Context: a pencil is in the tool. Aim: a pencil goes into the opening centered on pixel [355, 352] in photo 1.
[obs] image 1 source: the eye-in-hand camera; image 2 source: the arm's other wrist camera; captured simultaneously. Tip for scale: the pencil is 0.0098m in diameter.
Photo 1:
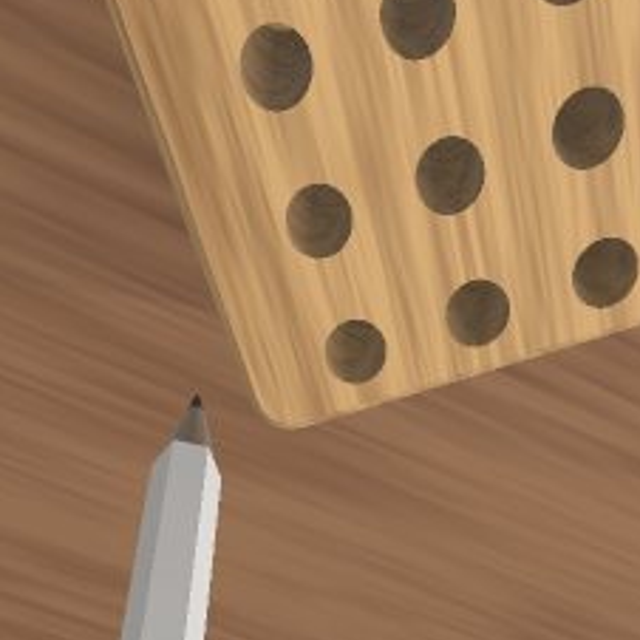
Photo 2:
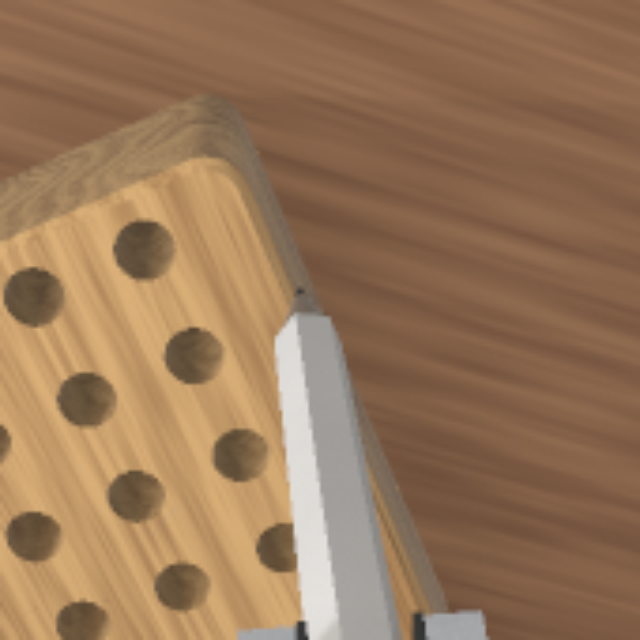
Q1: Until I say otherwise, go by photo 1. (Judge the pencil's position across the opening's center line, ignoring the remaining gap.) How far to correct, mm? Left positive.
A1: -24.7 mm
